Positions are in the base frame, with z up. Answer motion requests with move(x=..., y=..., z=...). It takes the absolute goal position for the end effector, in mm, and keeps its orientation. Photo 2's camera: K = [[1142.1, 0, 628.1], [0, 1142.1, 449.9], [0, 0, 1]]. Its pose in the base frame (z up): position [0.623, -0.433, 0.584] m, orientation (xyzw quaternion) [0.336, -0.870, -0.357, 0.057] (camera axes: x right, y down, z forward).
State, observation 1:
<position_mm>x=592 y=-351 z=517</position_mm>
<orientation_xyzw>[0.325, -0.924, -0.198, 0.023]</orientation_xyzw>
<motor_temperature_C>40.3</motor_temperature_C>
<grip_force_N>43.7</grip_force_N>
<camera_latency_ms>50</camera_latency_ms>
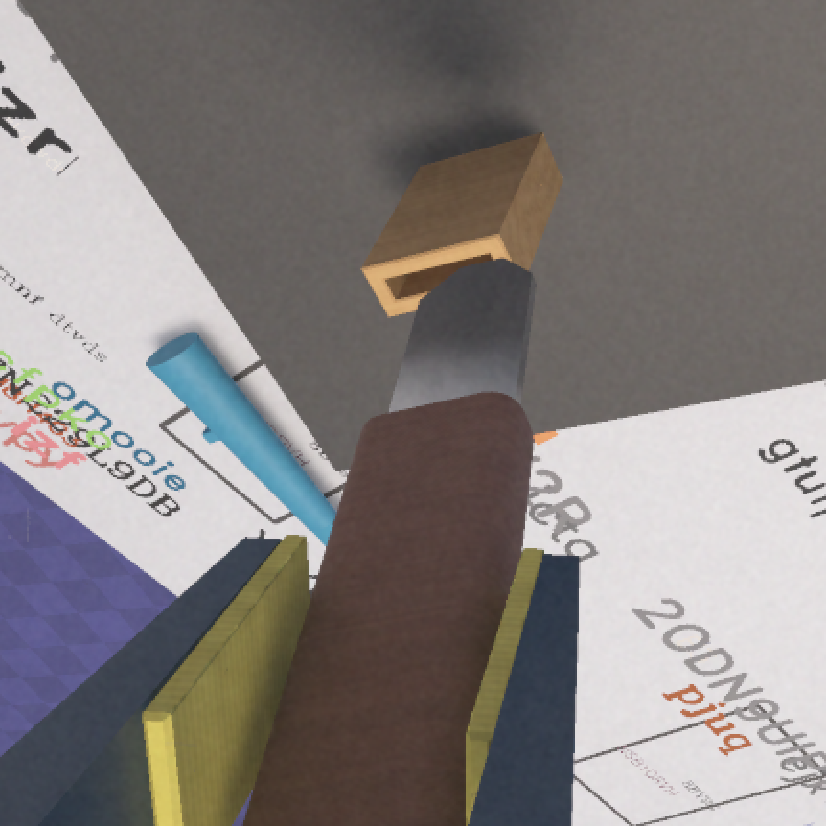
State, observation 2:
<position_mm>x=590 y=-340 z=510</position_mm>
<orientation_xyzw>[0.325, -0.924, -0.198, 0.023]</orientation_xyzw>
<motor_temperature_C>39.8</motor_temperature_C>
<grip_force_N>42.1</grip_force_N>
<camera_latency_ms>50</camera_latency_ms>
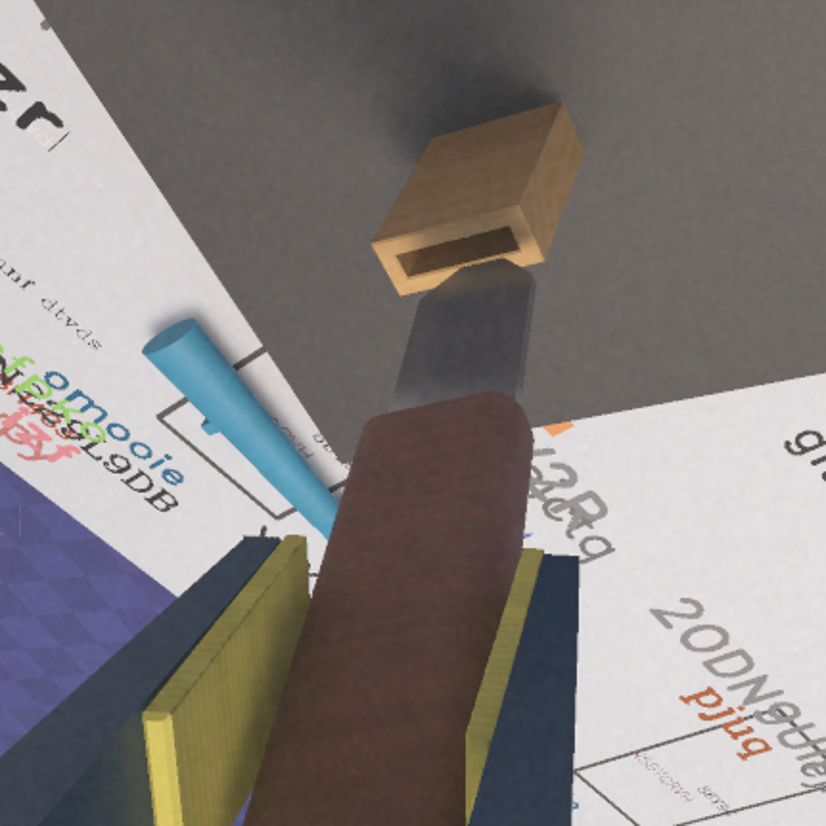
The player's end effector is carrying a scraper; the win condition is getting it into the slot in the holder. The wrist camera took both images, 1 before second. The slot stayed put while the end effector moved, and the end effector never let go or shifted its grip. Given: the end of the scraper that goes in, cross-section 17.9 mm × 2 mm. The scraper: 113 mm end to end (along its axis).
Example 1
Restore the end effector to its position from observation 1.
move(x=592, y=-351, z=517)
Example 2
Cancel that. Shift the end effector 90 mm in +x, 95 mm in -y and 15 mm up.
move(x=680, y=-435, z=525)
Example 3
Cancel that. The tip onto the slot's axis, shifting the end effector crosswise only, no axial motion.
move(x=594, y=-337, z=510)
